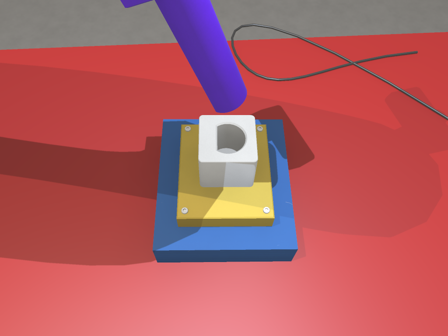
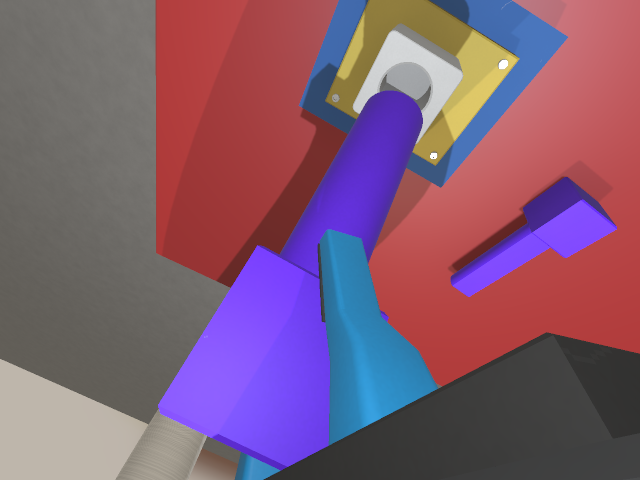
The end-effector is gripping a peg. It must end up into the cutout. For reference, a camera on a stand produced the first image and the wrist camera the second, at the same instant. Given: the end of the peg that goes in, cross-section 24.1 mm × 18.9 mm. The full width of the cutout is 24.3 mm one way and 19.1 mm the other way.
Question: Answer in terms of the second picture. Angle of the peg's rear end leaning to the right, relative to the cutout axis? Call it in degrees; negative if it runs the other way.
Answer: -8.4
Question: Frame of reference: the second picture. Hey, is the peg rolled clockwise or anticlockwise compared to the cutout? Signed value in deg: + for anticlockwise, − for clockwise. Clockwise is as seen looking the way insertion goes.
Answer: -1.3
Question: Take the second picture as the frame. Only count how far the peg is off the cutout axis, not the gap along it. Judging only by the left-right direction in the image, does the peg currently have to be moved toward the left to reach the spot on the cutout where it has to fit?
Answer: No
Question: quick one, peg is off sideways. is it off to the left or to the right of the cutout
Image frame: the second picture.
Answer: to the left
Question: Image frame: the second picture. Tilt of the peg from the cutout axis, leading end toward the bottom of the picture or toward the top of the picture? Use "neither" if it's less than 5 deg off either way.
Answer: Up
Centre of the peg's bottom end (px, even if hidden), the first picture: [227, 97]
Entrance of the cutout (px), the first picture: [227, 137]
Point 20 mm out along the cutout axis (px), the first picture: [228, 118]
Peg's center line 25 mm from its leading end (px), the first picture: [213, 67]
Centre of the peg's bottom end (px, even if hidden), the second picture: [392, 118]
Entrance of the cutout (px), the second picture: [404, 93]
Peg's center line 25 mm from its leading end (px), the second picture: [372, 159]
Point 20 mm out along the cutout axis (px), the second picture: [400, 104]
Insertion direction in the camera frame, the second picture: [0.26, -0.61, 0.75]
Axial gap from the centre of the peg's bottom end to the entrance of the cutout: 38.3 mm
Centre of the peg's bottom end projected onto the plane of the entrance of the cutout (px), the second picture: [400, 93]
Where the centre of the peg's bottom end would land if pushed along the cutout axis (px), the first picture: [226, 135]
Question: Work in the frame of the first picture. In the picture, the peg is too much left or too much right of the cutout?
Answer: Too much left
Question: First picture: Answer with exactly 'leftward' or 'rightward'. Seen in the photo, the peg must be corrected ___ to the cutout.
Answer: rightward
